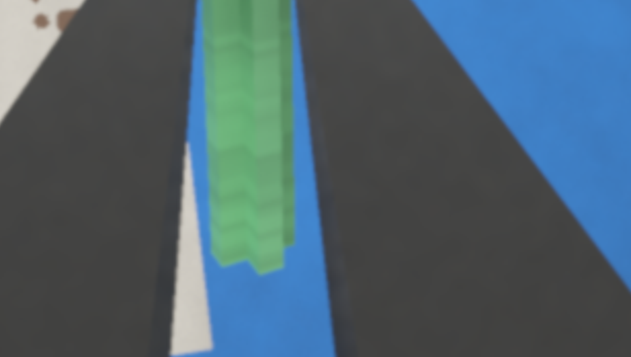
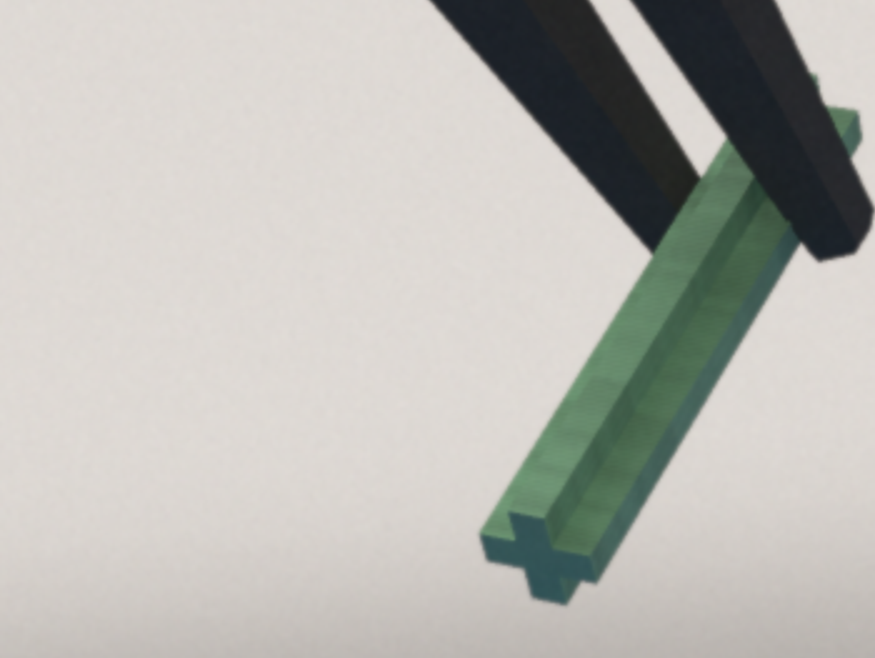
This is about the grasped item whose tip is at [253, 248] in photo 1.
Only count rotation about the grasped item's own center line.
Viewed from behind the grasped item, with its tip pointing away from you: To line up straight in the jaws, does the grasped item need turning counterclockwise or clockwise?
clockwise

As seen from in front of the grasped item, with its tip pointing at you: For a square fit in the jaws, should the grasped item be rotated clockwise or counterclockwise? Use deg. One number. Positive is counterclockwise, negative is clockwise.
25

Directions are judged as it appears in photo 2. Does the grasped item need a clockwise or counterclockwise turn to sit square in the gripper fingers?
counterclockwise

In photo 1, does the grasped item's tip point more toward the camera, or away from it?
away
